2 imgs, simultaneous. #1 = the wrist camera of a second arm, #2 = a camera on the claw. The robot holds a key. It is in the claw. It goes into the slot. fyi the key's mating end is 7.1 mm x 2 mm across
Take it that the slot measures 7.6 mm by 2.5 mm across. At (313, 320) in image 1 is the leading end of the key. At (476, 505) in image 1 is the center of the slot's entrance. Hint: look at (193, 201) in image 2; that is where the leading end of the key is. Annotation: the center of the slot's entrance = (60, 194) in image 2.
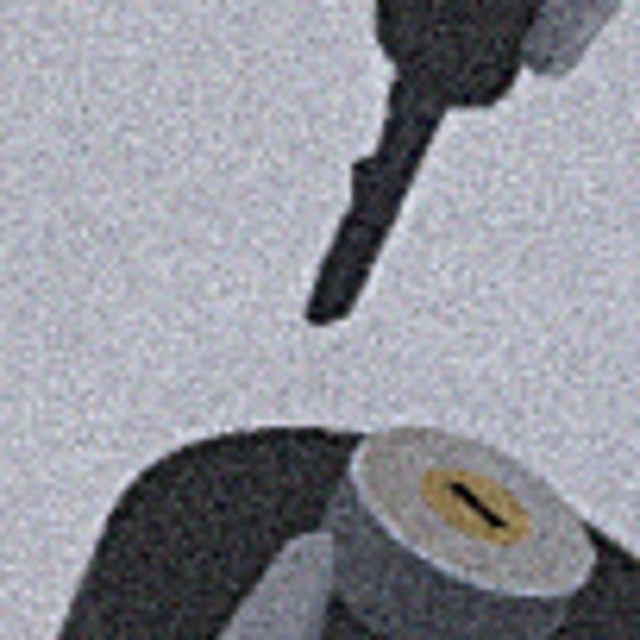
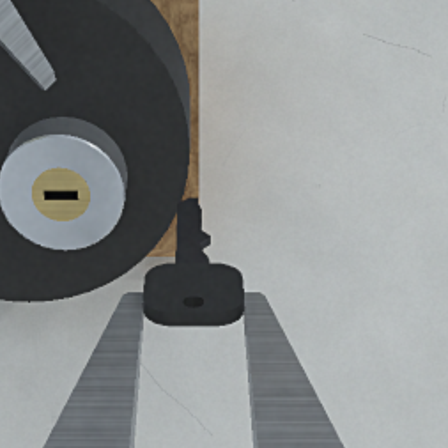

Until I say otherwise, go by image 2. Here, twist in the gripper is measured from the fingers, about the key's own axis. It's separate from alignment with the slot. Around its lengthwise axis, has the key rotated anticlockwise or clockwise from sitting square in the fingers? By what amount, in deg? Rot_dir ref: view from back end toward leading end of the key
0°
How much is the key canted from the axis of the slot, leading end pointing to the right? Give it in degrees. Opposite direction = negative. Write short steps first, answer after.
Leading end at (193, 201)
30 mm back along its center line: (193, 267)
If it were straight, that would be at (193, 267)
The difference has a component of 0.0 px to the left
At about 5.13 px/mm, that's 0.0 / 5.13 = 0.0 mm
Its back end leans asin(0.0 / 30) = 0° that way
Final answer: 0
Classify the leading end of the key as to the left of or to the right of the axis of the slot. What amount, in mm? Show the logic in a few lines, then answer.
Leading end at (193, 201), slot at (60, 194)
Gap along the axis ≈ 2.8 mm
Pushed straight in, it lands at (193, 196)
Its miss has a component of 131.7 px to the right
Scale that way ≈ 4.51 px/mm
Offset = 131.7 / 4.51 = 29.2 mm
Final answer: 29.2 mm right
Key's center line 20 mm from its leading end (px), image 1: (383, 169)
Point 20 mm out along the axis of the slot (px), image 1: (557, 356)
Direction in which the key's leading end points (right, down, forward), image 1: [-0.45, 0.75, 0.48]
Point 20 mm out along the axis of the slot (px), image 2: (49, 235)
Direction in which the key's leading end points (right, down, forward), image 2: [0.00, -0.51, 0.86]
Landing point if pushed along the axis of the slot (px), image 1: (303, 341)
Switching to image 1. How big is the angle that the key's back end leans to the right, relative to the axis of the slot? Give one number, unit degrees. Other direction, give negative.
0
